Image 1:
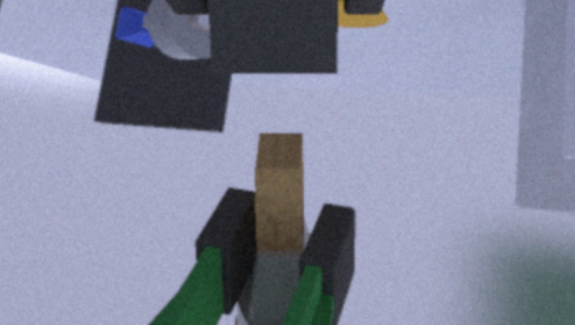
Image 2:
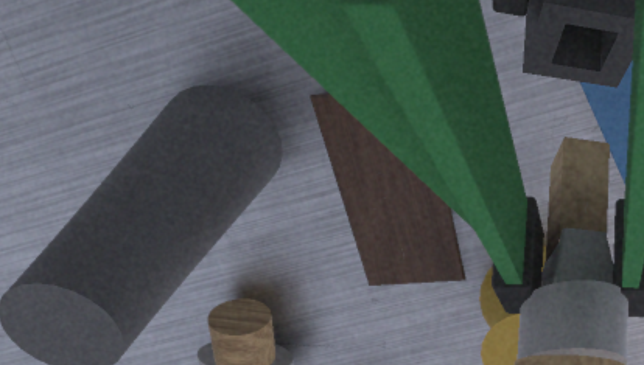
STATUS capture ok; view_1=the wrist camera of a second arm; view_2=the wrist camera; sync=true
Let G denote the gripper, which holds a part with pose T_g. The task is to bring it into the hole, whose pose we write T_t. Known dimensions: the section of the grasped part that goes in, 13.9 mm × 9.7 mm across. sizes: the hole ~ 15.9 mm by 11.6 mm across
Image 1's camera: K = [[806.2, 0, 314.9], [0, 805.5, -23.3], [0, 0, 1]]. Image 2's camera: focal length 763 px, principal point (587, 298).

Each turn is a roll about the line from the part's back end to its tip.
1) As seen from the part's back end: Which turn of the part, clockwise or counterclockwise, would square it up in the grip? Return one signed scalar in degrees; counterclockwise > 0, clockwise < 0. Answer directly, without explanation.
15

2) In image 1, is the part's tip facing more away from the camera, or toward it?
Toward
